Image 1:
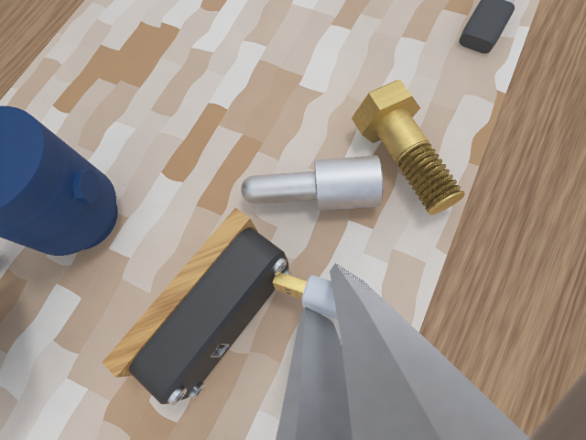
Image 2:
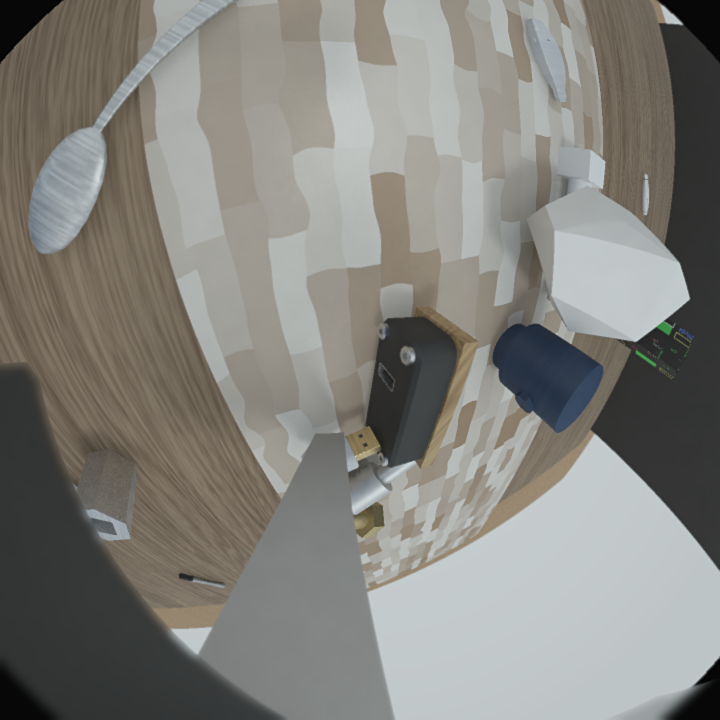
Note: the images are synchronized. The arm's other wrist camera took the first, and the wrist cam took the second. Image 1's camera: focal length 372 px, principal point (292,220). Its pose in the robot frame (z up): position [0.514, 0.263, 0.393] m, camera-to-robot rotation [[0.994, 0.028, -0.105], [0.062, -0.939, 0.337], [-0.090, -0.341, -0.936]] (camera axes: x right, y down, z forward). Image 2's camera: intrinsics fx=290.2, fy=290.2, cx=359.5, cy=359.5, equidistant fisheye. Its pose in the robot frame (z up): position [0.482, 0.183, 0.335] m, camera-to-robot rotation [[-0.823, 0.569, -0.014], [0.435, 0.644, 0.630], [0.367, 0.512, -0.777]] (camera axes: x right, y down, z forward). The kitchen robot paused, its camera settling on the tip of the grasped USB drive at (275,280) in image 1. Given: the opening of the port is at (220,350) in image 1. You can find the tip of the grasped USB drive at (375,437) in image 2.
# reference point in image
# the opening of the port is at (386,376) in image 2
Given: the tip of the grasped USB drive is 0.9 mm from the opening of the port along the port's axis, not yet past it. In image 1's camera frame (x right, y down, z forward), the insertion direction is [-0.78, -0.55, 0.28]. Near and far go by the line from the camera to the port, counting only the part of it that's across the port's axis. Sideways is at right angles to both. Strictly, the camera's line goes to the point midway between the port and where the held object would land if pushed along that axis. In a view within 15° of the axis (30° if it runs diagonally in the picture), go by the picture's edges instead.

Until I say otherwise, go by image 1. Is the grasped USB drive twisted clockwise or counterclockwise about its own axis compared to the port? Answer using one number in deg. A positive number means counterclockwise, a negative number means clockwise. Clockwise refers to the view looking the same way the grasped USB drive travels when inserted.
-5
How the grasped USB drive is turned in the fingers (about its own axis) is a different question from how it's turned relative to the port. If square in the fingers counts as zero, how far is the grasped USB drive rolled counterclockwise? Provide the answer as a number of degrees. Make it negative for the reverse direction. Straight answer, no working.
-27
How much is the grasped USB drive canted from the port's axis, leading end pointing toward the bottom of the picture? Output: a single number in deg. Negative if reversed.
18
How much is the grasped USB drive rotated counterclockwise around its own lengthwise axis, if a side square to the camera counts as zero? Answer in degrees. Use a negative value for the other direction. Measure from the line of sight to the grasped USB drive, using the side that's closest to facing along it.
-13
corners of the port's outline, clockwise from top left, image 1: (220,344), (229,345), (220,356), (210,356)
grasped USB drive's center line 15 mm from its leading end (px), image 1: (314,294)
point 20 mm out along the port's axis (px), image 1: (262,388)
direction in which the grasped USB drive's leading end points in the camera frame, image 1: [-0.94, -0.29, 0.19]
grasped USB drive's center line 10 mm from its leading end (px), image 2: (355,446)
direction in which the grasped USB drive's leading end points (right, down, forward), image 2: [0.91, -0.37, 0.18]
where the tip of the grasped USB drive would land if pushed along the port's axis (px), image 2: (377,437)
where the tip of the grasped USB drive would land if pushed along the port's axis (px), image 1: (273,279)
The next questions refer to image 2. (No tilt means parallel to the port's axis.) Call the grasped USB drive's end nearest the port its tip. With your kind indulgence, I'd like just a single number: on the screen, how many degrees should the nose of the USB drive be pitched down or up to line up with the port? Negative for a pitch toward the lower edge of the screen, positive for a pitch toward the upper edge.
-13°
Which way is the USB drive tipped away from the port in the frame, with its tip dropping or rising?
rising
